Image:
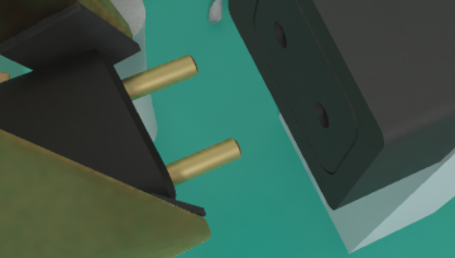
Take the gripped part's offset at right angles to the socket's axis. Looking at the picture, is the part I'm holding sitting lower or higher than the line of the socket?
higher
